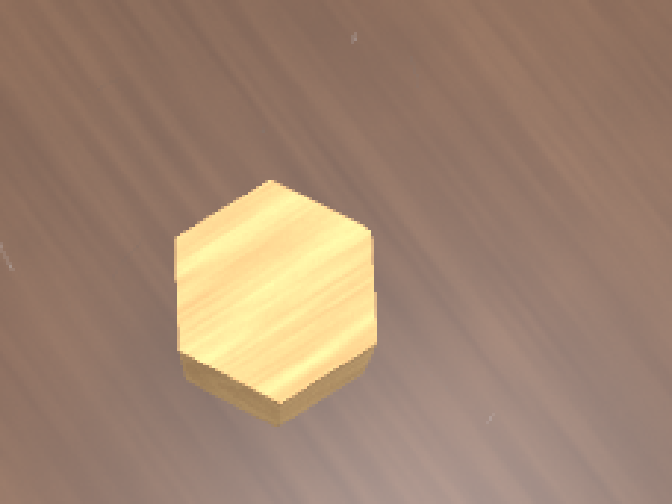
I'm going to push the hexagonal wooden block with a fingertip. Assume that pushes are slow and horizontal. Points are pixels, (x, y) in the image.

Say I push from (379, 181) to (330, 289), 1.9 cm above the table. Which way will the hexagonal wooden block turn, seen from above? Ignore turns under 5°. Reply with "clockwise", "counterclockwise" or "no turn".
clockwise
